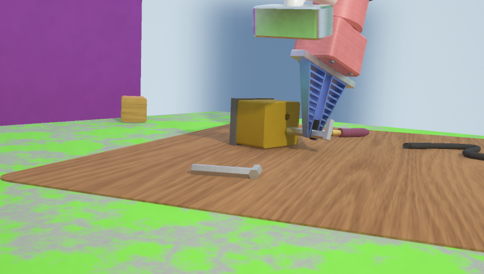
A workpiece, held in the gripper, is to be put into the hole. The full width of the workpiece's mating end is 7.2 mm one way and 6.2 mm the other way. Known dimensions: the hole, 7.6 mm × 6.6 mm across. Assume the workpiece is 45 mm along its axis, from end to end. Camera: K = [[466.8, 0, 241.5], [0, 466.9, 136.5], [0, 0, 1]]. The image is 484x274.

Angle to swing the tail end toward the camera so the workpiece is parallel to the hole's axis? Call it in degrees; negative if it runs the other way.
2

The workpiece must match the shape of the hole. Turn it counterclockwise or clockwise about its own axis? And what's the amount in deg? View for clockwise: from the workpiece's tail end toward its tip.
Unclear from this view: somewhere between 5 degrees counterclockwise and 55 degrees counterclockwise. A closer look or another angle would help.

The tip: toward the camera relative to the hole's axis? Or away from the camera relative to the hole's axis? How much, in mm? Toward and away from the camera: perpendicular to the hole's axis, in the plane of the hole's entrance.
away, 0.9 mm

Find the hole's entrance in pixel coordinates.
(287, 116)

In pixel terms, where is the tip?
(288, 130)

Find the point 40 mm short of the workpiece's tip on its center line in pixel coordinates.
(325, 135)

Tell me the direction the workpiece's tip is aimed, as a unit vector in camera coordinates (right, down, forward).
[-0.76, -0.13, 0.64]

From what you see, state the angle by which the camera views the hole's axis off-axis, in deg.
53 degrees

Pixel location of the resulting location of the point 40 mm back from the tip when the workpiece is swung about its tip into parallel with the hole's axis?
(324, 135)

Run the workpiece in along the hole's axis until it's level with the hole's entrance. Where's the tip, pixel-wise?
(286, 130)
